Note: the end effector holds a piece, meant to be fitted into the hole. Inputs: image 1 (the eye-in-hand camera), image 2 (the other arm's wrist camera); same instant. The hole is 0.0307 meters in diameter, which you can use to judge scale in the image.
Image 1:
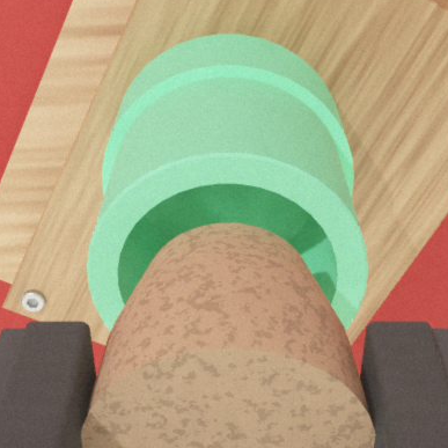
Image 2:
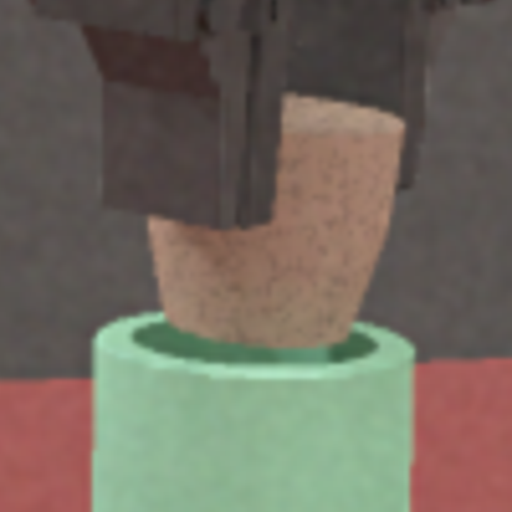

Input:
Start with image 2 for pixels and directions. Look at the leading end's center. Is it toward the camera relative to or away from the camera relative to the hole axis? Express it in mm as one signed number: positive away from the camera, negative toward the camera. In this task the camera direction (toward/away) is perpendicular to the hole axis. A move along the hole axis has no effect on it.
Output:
0
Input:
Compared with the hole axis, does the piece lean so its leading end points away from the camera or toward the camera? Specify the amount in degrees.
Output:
2° away
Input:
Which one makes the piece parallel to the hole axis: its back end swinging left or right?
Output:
left
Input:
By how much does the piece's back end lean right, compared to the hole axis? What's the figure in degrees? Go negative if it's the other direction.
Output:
4
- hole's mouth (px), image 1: (227,279)
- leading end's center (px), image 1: (228,290)
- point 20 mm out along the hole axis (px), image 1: (227,382)
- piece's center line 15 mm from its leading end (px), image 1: (228,372)
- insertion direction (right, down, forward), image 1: [0.00, -0.47, 0.88]
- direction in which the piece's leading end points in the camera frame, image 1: [0.00, -0.53, 0.85]
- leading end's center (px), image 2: (256,324)
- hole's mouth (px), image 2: (253,340)
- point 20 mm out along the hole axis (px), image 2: (257,180)
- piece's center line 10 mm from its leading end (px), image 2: (263,244)
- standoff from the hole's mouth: 2 mm
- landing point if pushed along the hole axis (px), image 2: (255,340)
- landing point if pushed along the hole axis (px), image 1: (228,281)
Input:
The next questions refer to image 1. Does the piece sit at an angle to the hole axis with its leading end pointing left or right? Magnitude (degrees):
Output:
0°
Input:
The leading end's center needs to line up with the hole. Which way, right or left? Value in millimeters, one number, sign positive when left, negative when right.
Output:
0
